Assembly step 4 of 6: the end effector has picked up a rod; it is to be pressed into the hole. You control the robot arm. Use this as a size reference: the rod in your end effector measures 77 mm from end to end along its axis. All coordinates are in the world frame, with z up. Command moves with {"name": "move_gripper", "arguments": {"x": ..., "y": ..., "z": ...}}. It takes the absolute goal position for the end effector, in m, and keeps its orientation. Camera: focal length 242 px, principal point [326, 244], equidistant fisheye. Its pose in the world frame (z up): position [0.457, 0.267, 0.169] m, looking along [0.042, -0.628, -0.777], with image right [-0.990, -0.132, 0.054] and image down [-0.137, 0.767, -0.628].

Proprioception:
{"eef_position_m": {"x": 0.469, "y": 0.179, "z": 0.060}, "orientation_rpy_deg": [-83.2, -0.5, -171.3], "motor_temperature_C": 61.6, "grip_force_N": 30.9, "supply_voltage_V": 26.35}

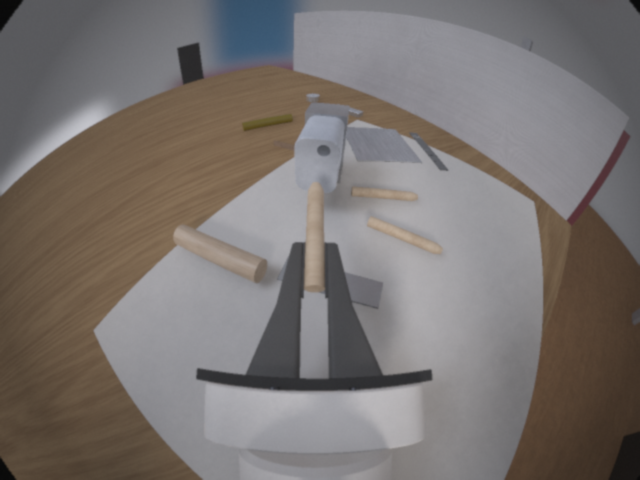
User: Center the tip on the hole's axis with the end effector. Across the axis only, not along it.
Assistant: {"name": "move_gripper", "arguments": {"x": 0.470, "y": 0.179, "z": 0.065}}
